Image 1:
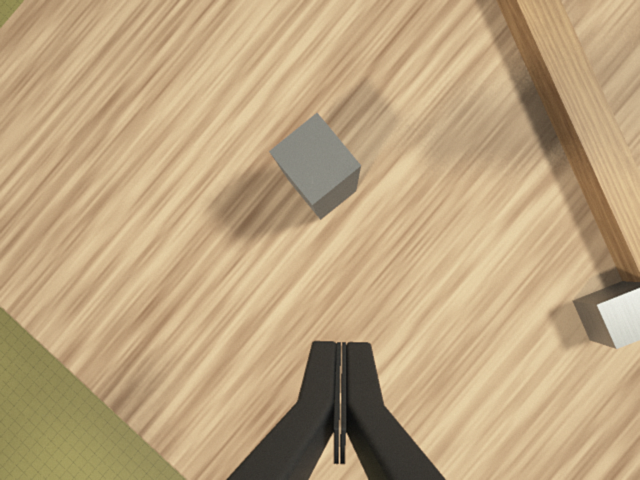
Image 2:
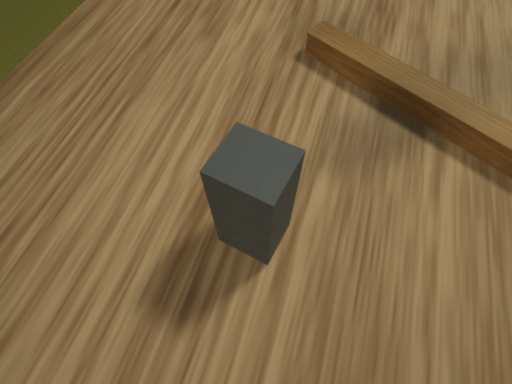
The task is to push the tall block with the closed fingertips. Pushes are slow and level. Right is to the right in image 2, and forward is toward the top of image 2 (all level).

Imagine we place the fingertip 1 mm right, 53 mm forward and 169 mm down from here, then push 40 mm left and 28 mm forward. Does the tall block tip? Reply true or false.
false
